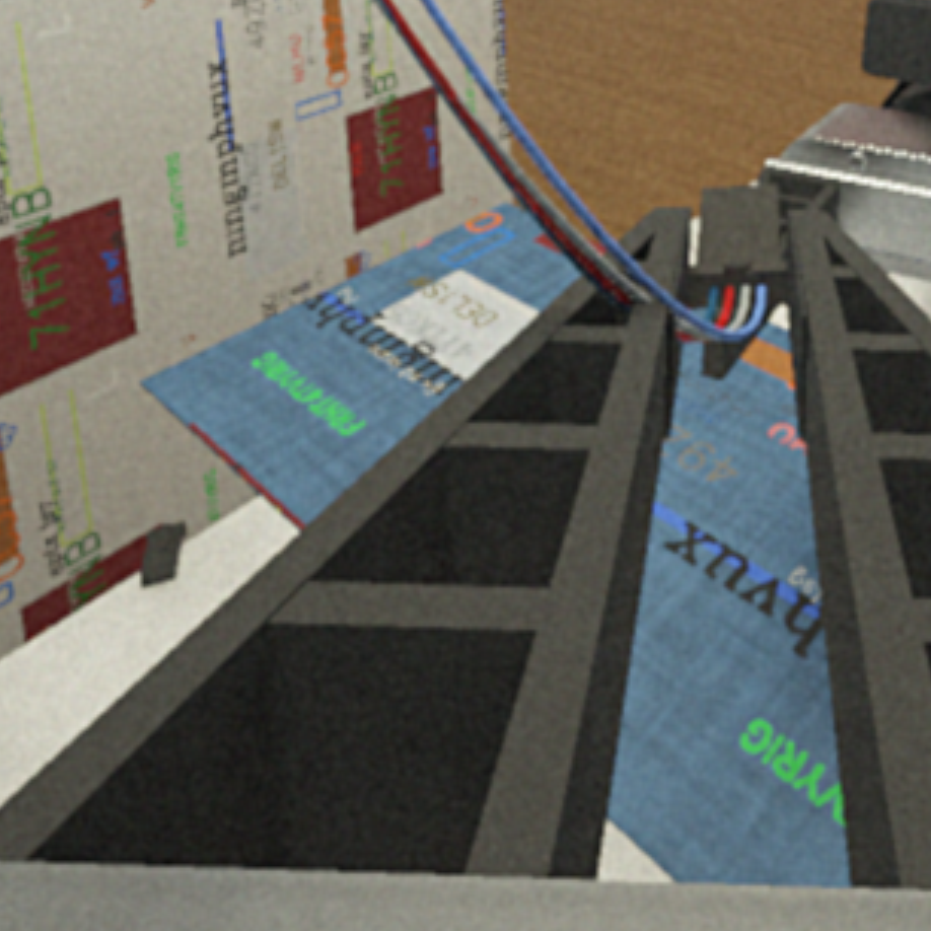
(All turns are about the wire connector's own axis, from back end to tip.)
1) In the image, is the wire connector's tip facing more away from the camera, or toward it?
away
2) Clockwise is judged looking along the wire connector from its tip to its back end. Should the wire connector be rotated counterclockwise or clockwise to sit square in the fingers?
counterclockwise
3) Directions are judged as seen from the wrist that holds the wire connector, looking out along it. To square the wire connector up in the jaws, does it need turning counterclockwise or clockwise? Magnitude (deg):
clockwise, 5 deg
